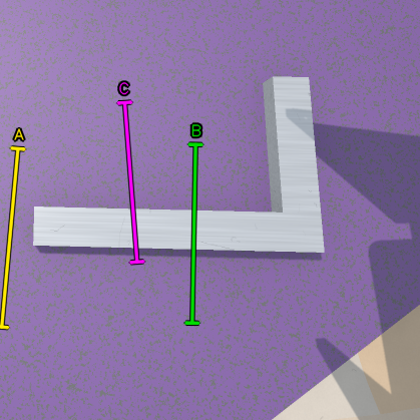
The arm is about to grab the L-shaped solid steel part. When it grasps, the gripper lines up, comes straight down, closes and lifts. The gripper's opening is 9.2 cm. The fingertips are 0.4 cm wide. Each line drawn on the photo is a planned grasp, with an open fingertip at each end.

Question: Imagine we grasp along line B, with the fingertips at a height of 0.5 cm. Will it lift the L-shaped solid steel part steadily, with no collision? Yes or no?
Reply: Yes
